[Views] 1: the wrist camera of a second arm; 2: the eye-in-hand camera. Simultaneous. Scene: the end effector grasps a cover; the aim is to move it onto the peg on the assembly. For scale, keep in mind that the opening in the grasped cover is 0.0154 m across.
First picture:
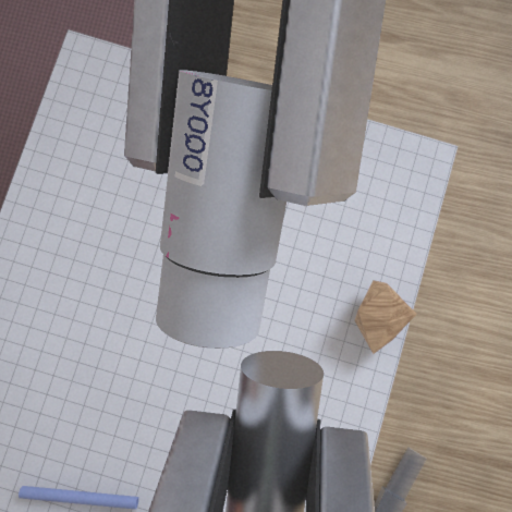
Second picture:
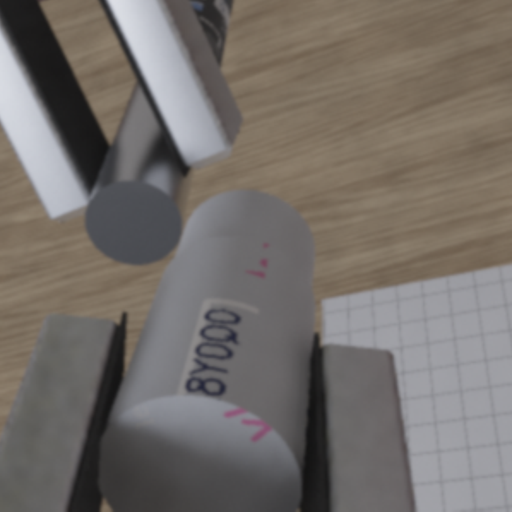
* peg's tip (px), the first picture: (282, 368)
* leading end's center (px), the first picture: (208, 323)
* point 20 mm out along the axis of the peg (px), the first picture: (295, 262)
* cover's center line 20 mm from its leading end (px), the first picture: (222, 226)
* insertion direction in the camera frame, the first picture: [-0.12, 0.96, 0.24]
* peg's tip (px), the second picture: (133, 223)
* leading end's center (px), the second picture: (248, 247)
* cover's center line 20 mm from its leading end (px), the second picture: (230, 328)
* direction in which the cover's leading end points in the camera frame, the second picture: [0.13, -0.37, 0.92]
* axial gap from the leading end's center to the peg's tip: 3 mm
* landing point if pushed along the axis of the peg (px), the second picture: (249, 237)
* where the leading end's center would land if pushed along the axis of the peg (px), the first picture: (207, 338)
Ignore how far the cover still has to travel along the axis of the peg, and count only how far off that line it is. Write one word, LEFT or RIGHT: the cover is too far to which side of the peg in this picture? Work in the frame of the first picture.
LEFT
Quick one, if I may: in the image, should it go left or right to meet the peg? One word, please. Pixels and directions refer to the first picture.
right
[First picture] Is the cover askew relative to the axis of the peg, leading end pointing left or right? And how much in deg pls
3° left
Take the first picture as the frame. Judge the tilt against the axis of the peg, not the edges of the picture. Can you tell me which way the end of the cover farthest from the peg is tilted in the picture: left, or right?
Right
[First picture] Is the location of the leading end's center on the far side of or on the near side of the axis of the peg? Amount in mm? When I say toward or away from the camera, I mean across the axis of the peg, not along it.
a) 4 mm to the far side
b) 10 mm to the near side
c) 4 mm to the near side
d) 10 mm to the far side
d
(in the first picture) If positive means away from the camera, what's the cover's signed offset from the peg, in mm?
+10 mm
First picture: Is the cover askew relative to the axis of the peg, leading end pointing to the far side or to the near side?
far side
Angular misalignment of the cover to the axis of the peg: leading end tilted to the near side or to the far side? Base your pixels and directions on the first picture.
far side
